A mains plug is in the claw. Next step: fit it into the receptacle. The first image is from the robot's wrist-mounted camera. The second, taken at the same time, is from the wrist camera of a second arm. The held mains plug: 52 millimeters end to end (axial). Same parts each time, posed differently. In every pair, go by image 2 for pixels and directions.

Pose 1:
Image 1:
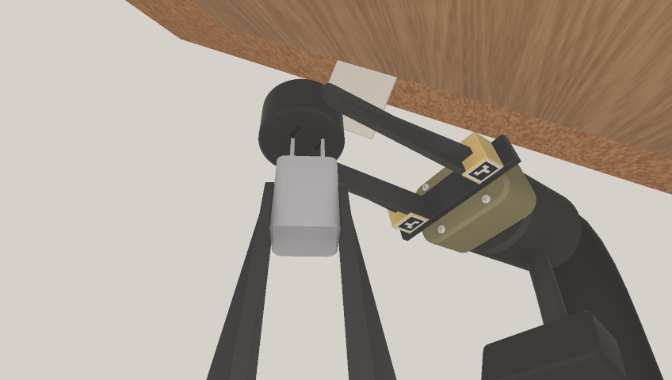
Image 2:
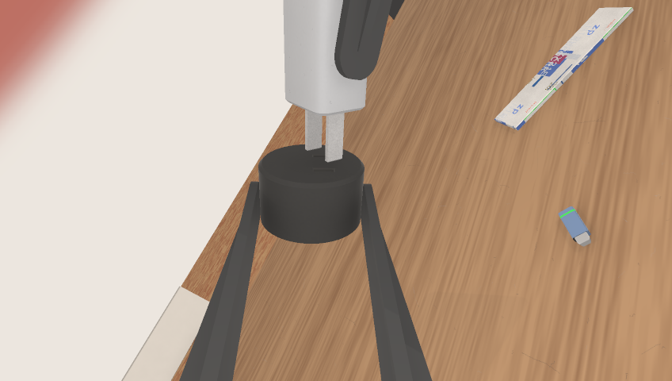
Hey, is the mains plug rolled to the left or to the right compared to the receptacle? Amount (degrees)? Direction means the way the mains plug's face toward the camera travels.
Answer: right, 33 deg
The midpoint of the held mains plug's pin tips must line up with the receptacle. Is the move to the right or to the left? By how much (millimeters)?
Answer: 0 mm
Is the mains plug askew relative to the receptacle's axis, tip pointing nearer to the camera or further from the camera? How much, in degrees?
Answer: 0 deg
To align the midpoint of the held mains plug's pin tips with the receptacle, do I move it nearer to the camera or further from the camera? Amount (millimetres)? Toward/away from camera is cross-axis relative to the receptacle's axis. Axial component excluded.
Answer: 0 mm
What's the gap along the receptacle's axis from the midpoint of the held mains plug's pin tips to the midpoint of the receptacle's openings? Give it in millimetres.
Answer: 3 mm

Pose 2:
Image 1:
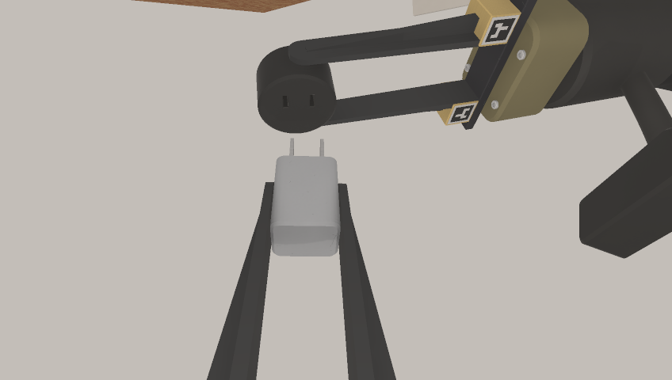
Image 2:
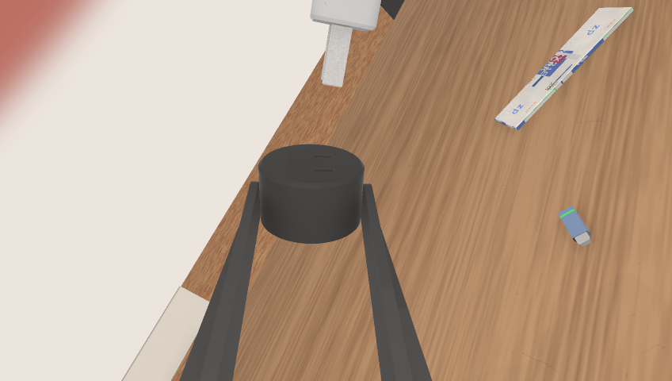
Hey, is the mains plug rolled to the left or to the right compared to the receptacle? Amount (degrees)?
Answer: 0 deg
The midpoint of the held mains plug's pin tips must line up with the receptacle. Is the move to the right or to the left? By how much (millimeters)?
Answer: left, 2 mm
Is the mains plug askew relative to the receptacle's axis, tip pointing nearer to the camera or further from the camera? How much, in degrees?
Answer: nearer, 7 deg
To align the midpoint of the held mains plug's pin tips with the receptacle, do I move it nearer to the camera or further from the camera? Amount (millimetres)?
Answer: further, 1 mm
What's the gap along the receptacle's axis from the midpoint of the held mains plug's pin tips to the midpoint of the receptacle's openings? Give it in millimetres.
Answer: 28 mm

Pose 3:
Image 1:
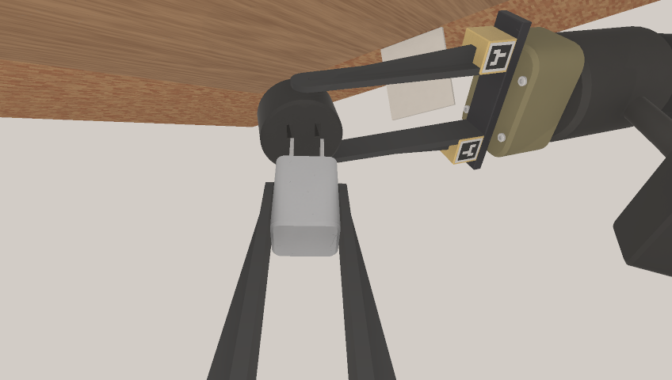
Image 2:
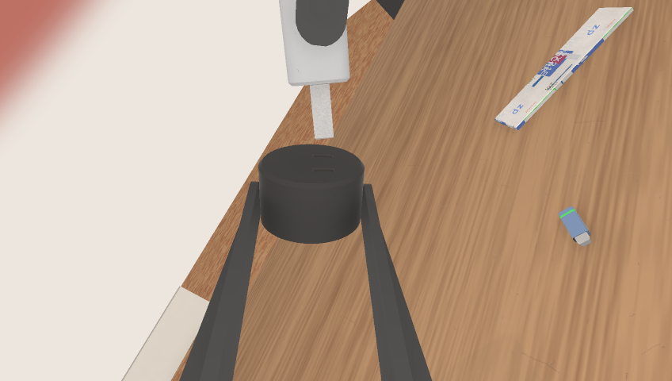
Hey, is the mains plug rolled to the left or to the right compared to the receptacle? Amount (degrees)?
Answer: 0 deg
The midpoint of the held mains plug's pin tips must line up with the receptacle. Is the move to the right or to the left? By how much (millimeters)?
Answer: 0 mm
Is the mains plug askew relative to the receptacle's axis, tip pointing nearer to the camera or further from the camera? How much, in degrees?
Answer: nearer, 9 deg
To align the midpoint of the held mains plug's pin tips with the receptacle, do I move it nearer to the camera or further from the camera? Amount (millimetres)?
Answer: 0 mm
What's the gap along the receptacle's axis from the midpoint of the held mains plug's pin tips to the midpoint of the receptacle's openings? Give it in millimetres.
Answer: 10 mm

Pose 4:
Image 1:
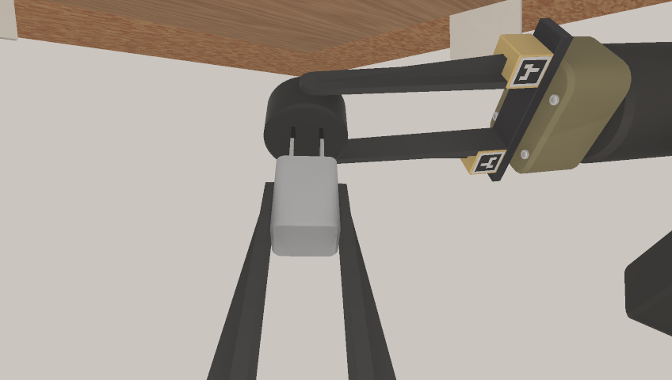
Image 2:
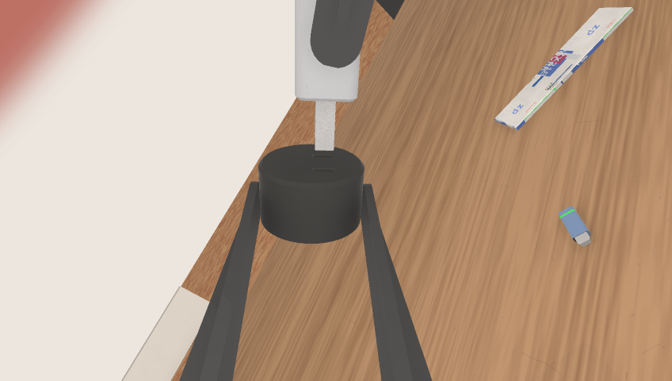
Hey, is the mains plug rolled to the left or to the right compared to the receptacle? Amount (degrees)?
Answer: 0 deg
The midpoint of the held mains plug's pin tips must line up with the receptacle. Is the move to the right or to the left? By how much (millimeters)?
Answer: 0 mm
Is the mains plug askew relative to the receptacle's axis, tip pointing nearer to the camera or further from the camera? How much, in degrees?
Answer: 0 deg
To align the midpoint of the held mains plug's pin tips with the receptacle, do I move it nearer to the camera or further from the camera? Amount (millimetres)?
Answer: 0 mm
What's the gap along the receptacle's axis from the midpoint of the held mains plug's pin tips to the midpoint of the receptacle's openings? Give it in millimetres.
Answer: 7 mm

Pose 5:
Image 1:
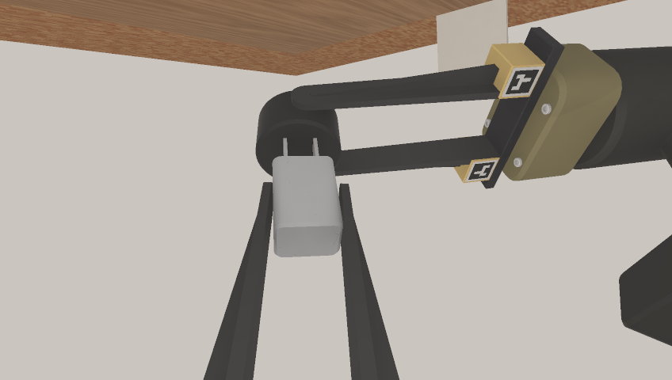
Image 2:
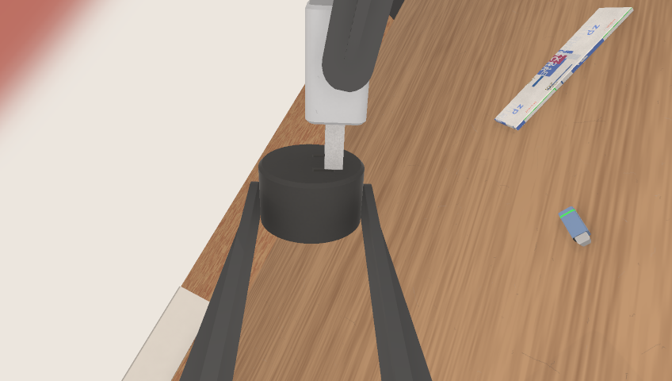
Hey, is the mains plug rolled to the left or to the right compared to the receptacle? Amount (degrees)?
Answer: left, 2 deg
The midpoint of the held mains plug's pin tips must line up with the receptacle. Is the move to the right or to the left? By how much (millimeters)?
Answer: left, 4 mm
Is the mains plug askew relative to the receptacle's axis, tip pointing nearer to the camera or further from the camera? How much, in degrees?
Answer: further, 3 deg
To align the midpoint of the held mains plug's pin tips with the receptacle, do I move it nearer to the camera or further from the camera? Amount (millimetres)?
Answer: 0 mm
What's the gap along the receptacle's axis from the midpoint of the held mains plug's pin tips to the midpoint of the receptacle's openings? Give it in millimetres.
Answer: 0 mm
